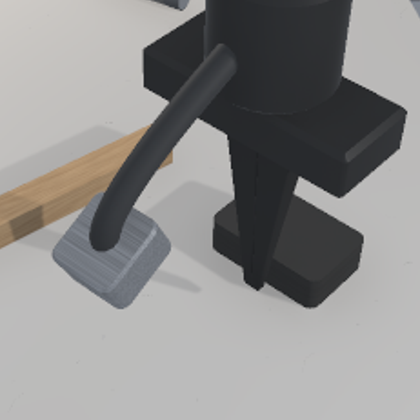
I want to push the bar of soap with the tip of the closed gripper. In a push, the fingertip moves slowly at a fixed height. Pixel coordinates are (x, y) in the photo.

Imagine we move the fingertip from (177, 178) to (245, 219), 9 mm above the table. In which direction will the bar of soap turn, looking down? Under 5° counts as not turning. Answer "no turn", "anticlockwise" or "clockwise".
no turn
